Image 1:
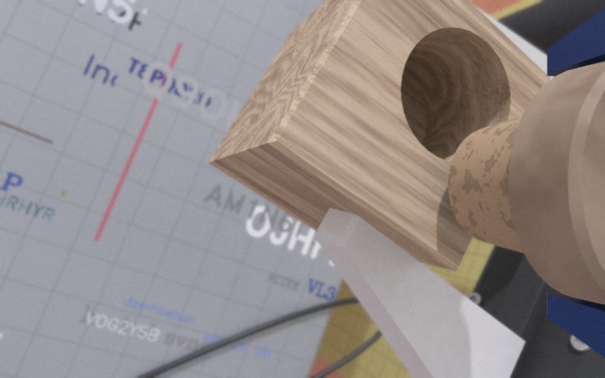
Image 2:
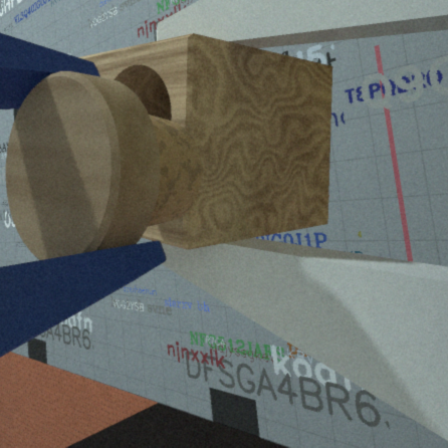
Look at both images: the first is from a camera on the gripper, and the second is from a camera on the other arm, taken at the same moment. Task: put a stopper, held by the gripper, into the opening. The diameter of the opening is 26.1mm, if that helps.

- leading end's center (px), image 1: (493, 185)
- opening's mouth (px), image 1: (458, 95)
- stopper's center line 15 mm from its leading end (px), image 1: (566, 183)
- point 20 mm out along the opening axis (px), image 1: (546, 70)
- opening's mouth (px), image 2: (133, 118)
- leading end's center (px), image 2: (162, 170)
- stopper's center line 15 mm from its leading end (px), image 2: (110, 169)
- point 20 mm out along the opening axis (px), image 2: (64, 113)
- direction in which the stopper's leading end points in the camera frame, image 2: [0.74, 0.04, 0.67]
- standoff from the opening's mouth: 3.2 mm
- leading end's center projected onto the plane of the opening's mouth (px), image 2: (172, 170)
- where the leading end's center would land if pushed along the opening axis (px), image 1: (480, 185)

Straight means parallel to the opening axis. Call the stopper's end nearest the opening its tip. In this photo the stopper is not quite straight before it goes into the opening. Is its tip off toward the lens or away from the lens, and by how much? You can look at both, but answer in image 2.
Away from the lens, 3°

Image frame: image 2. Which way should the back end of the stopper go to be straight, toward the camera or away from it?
Away from the camera, by 3°.

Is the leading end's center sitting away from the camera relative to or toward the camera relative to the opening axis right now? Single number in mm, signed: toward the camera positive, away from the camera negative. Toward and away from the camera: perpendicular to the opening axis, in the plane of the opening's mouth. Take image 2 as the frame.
13.7

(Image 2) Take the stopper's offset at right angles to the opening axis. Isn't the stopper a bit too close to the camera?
Yes

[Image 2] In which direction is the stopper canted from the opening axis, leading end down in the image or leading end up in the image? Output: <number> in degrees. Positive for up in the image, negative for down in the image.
-2

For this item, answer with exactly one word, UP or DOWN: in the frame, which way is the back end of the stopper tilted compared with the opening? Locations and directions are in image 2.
UP

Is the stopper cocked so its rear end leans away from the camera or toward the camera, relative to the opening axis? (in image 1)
away

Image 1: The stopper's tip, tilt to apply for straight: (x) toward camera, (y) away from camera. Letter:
y
